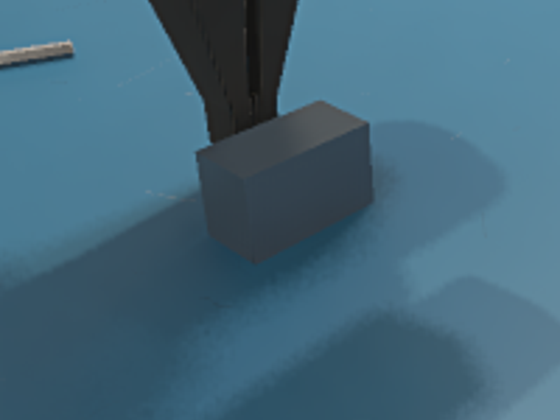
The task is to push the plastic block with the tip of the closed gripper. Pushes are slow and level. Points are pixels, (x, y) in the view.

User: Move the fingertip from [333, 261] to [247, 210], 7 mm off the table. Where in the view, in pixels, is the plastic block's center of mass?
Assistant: [289, 178]

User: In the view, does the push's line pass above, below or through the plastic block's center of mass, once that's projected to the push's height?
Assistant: Below it

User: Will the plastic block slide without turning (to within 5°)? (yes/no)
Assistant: no
